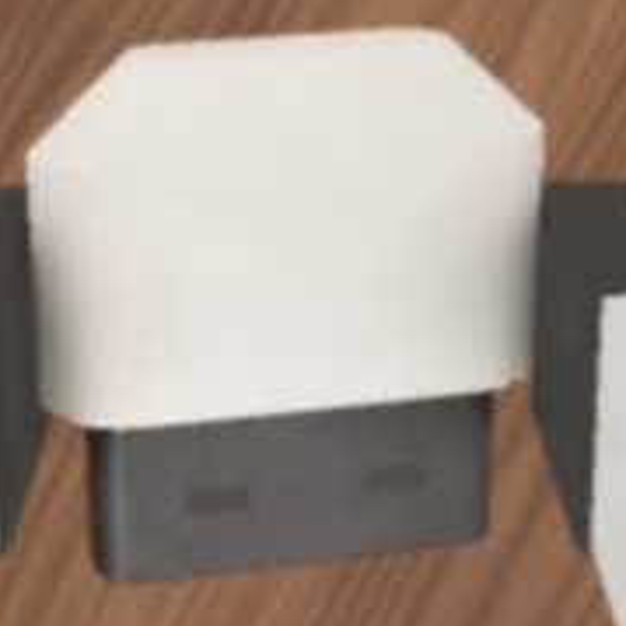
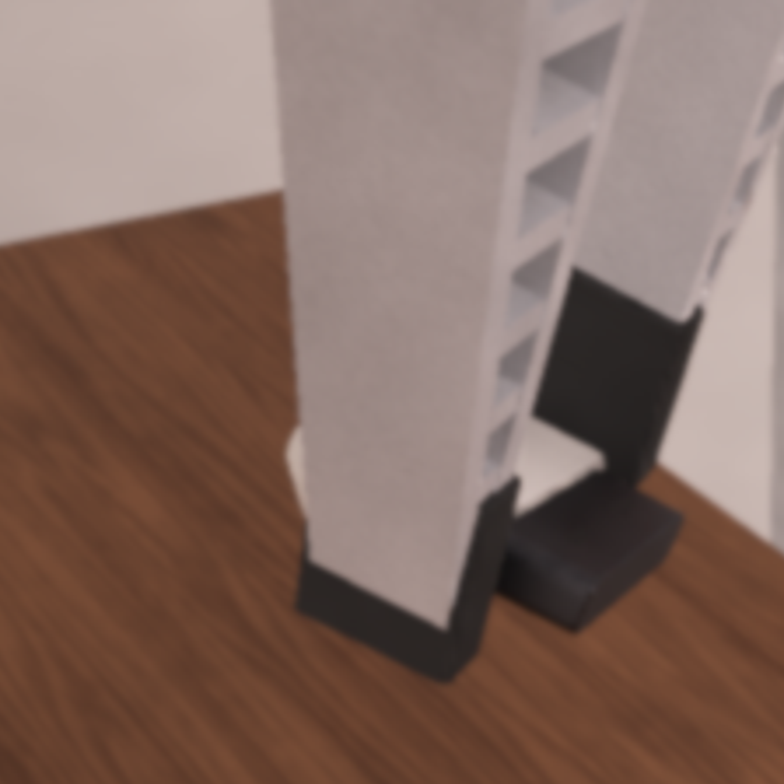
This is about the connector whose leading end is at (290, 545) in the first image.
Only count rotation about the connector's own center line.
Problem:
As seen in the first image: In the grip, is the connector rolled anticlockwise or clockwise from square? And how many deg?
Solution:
17° anticlockwise
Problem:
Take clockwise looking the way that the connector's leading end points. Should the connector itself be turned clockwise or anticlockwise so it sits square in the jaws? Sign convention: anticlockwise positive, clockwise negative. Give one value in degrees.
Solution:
-17
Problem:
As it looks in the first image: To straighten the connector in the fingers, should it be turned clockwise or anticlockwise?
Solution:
Clockwise
